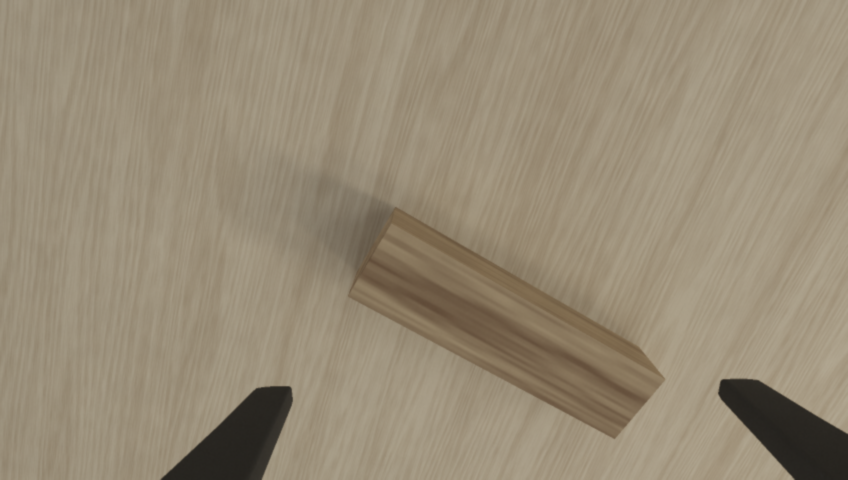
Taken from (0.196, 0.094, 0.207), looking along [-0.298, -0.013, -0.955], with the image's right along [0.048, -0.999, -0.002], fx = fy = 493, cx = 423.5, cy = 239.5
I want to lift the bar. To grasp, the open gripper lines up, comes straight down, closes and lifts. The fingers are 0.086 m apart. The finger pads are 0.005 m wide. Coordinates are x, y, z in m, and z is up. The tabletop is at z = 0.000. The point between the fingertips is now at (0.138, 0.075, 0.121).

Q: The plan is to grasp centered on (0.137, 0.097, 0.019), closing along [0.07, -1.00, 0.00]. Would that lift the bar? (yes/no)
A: no
